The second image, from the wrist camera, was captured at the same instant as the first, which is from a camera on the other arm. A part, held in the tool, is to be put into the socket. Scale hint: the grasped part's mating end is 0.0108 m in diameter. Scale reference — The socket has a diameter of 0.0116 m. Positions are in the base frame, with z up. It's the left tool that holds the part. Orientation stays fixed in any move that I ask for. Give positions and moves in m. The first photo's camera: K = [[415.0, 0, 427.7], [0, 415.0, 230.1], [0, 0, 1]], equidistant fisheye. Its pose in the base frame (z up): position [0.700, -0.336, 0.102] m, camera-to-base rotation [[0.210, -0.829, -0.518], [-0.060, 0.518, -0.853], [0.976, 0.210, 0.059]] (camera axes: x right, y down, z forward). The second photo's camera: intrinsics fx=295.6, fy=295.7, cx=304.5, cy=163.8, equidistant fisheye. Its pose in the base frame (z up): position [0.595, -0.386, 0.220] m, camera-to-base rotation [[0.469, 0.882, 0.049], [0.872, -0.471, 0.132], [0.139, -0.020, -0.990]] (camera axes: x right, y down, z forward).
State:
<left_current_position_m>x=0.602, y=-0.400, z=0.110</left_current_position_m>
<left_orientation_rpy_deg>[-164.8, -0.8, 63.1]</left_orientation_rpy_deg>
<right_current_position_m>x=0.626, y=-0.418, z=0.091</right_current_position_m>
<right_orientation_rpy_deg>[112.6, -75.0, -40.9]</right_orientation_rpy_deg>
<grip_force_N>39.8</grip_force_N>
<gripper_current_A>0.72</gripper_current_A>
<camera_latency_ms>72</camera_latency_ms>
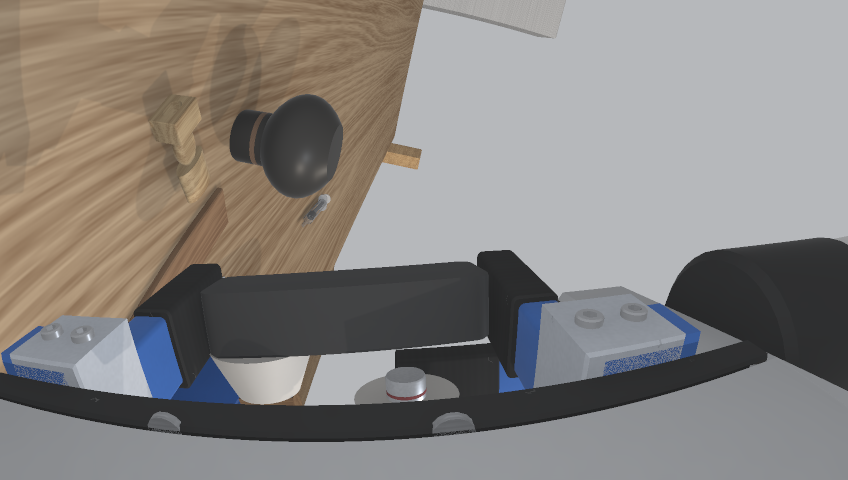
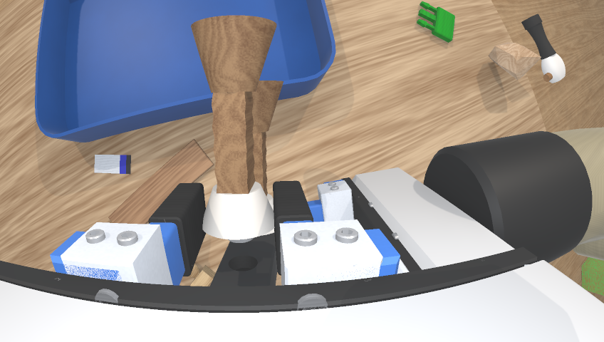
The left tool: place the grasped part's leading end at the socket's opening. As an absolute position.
x=0.612, y=-0.405, z=0.107
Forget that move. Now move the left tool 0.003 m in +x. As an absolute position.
x=0.605, y=-0.400, z=0.110
